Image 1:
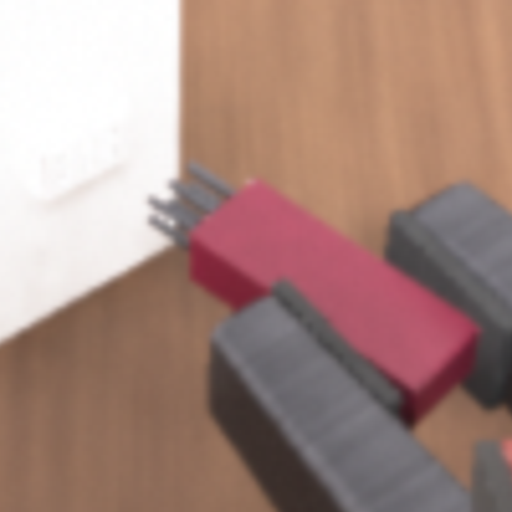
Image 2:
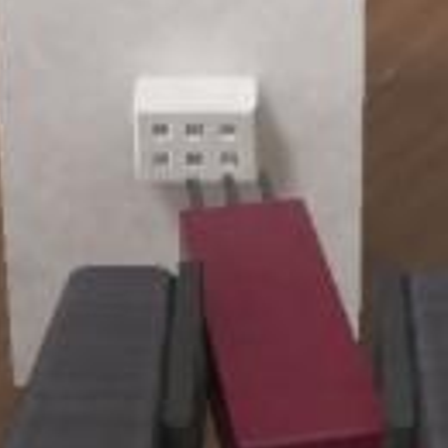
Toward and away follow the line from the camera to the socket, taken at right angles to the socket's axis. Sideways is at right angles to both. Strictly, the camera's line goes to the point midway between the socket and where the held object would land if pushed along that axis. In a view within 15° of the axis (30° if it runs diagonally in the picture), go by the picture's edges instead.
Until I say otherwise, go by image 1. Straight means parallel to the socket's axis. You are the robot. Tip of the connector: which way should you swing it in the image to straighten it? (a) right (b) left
a
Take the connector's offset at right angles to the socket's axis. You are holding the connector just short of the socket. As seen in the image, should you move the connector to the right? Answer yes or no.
No
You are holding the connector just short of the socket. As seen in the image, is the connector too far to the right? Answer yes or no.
Yes
